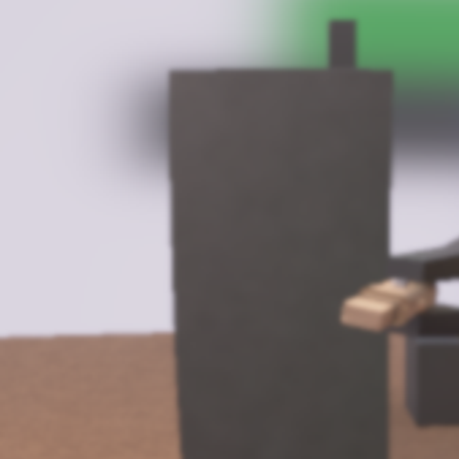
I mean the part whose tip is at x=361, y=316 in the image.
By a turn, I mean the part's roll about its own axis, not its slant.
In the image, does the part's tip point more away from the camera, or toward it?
toward
